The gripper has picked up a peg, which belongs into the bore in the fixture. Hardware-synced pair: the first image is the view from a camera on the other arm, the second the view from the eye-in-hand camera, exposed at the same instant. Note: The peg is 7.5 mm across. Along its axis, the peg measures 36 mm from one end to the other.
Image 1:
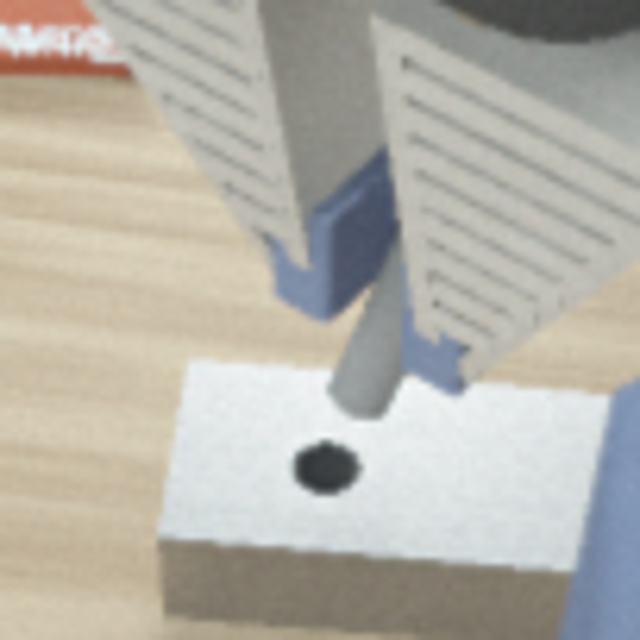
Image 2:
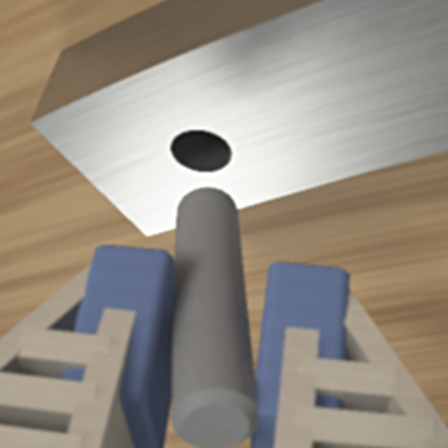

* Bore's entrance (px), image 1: (326, 467)
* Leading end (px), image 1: (355, 404)
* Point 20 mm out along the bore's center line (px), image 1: (328, 349)
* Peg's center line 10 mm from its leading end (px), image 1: (387, 336)
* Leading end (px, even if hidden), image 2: (206, 209)
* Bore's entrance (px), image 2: (201, 151)
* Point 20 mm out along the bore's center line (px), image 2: (174, 276)
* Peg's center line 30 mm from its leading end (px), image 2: (213, 381)
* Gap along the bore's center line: 11.1 mm
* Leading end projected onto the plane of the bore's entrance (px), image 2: (219, 143)
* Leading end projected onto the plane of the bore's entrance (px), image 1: (353, 468)

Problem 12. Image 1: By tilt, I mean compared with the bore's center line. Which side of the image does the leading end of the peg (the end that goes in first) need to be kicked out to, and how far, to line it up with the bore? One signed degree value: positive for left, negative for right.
-19°

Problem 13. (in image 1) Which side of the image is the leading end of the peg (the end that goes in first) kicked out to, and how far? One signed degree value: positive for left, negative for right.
19°

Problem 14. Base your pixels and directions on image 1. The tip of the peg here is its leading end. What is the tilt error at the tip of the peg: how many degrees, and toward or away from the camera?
11° toward the camera

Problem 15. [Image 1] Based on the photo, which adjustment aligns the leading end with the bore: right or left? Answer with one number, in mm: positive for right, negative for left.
-3.1

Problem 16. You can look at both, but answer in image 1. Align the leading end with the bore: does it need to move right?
No

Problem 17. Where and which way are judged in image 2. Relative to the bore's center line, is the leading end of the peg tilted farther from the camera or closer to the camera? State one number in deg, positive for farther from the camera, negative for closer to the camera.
21

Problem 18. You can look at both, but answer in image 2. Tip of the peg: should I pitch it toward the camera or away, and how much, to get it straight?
Toward, 21°
